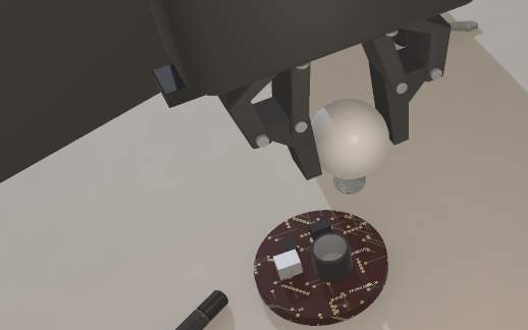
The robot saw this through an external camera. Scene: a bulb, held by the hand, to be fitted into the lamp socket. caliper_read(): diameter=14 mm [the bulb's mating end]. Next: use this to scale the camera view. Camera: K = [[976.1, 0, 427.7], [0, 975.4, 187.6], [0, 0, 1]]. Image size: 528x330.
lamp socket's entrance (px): [330, 247]
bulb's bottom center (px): [349, 181]
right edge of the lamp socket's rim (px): [346, 245]
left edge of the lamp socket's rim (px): [313, 250]
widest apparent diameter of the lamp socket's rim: 33 px
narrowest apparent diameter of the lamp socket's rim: 26 px
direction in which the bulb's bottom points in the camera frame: [-0.06, 0.51, 0.86]
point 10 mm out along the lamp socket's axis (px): [327, 234]
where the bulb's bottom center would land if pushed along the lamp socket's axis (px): [357, 235]
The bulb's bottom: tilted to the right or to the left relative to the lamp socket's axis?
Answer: left
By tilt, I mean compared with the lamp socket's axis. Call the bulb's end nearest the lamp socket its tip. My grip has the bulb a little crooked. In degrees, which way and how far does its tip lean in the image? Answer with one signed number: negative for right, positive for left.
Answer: 3°
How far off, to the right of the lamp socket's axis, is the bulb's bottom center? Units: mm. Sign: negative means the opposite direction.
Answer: 12.8
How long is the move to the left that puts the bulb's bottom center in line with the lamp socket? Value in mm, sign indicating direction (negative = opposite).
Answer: 12.8
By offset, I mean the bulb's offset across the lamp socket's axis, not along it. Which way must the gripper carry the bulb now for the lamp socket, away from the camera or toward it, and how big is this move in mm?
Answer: Toward the camera, 4.2 mm.
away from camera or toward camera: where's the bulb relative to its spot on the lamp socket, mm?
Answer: away from camera, 4.2 mm
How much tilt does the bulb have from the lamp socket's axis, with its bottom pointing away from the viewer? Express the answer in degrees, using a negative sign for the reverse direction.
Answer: 10
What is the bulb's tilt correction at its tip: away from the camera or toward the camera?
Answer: The tip needs 10° toward the camera.
